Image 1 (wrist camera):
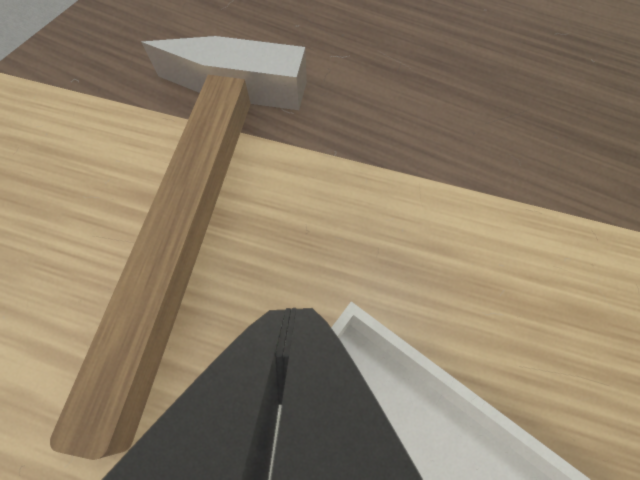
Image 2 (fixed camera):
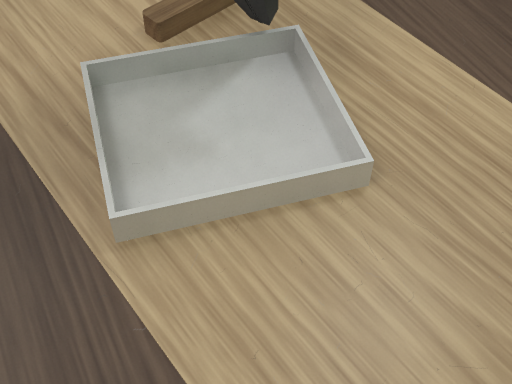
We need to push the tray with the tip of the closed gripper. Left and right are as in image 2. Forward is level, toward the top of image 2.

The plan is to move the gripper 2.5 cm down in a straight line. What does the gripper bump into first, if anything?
The tray
